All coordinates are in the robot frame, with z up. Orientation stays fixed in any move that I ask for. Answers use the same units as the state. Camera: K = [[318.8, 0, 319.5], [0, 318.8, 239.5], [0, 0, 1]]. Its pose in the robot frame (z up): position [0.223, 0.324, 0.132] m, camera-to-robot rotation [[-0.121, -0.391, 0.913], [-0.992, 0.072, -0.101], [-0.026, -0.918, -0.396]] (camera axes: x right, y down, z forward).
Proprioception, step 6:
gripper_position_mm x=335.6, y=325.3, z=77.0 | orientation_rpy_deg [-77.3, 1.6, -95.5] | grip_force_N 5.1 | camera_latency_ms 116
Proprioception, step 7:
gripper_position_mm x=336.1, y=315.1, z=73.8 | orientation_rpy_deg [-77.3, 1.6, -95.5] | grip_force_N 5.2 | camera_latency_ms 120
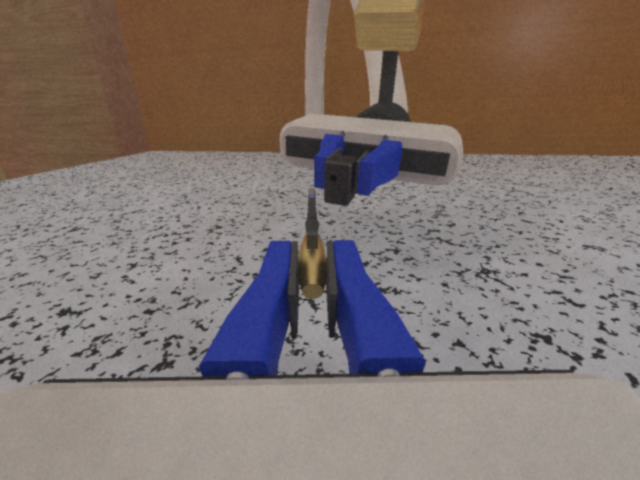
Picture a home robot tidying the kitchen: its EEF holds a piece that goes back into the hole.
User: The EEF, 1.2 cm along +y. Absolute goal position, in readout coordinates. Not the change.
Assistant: x=336.1, y=327.1, z=73.8
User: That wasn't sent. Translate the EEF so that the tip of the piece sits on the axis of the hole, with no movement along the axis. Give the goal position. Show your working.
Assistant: Now at x=336.1, y=315.1, z=73.8
Move by x=-1.2, y=-2.8, z=-1.9
x: 336.1 - 1.2 = 334.9
y: 315.1 - 2.8 = 312.3
z: 73.8 - 1.9 = 71.9
Answer: x=334.9, y=312.3, z=71.9
